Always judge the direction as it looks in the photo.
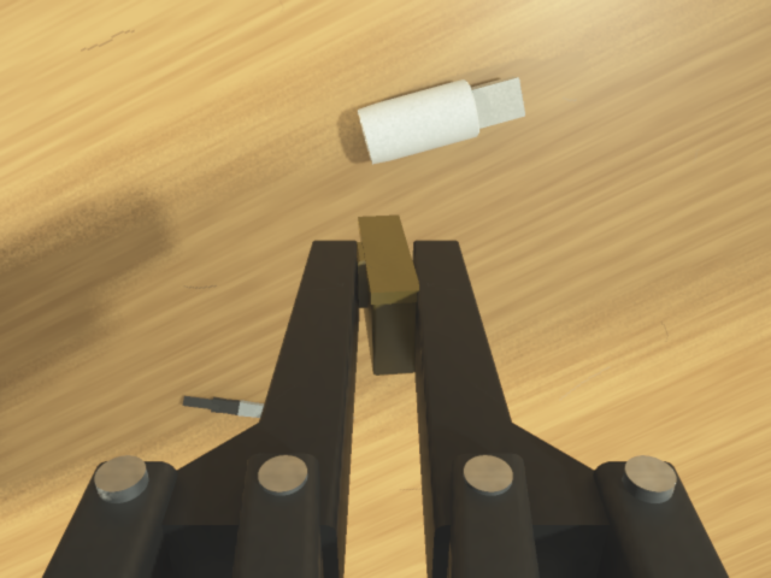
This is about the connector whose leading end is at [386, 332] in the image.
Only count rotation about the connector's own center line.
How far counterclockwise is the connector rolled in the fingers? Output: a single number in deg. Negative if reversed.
6
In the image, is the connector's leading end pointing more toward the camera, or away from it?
Away
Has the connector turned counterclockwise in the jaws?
Yes
